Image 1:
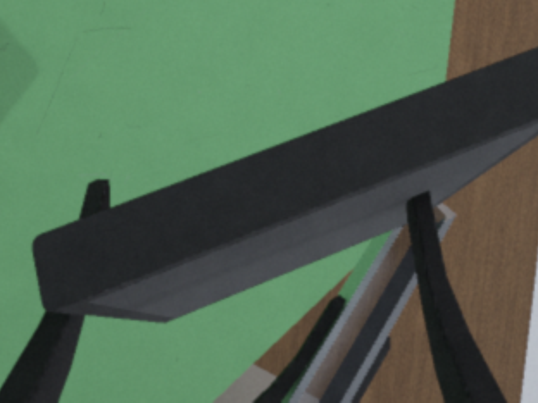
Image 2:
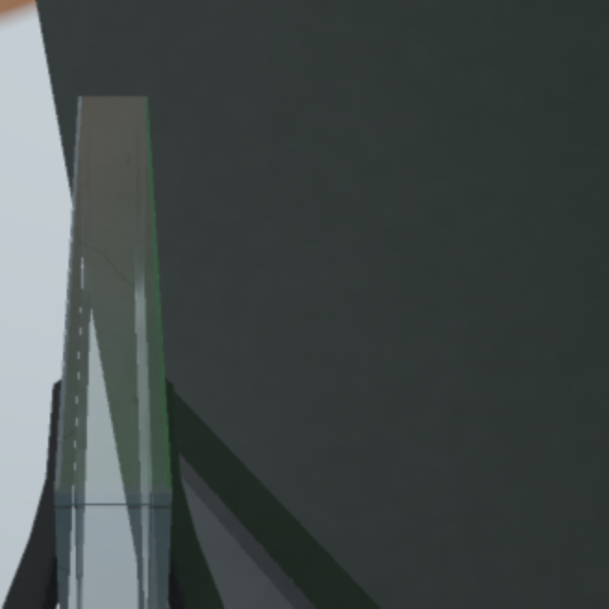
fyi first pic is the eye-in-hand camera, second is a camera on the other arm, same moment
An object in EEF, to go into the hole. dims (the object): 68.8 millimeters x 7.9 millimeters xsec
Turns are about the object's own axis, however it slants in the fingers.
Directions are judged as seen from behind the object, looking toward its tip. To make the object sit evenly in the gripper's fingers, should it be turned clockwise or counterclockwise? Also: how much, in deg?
clockwise, 21 degrees
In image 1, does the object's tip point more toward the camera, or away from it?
away
